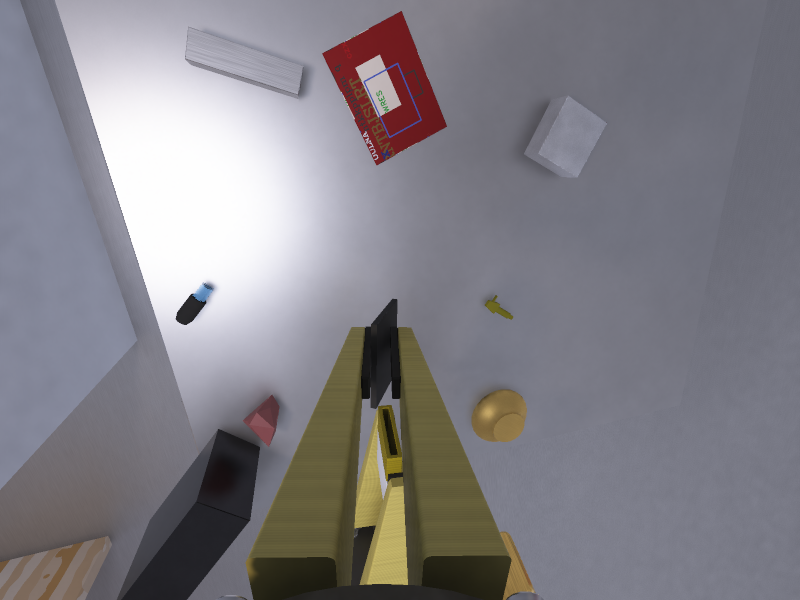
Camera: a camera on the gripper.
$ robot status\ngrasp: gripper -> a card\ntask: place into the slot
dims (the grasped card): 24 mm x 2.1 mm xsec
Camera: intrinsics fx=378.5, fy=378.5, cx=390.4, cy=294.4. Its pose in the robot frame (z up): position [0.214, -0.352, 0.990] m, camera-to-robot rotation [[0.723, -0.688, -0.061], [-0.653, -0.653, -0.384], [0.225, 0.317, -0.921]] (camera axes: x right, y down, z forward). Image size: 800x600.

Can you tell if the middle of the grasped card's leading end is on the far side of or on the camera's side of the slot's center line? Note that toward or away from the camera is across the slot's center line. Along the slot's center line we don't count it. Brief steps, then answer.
Leading end at (383, 389), slot at (389, 429)
Gap along the axis ≈ 28.3 mm
Pushed straight in, it lands at (382, 441)
Its miss has a component of 12.4 px towards the camera
Scale that way ≈ 1.94 px/mm
Offset = 12.4 / 1.94 = 6.4 mm
Answer: camera's side
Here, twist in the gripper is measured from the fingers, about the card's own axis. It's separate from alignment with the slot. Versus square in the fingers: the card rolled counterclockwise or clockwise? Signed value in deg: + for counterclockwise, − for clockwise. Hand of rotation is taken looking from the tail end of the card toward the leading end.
-18
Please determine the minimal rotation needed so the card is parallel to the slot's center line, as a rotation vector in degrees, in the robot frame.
[6, -6, 1]
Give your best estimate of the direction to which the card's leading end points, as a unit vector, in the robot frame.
[-0.68, -0.73, -0.03]
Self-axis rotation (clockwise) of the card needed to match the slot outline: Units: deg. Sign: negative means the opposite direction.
-26
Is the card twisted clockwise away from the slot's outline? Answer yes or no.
Yes
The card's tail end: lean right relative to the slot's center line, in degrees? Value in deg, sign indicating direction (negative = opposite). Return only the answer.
-1
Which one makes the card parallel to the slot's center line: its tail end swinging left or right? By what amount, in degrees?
1° right
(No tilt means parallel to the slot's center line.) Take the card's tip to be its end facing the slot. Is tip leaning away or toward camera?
toward
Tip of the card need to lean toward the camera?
No
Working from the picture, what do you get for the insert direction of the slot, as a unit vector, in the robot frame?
[-0.65, -0.74, -0.17]
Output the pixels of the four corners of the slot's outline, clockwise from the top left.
(382, 408), (388, 407), (397, 453), (390, 454)
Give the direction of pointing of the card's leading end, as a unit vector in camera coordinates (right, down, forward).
[-0.02, 0.94, 0.35]
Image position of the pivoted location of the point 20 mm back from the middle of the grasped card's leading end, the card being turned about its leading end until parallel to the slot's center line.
(385, 346)
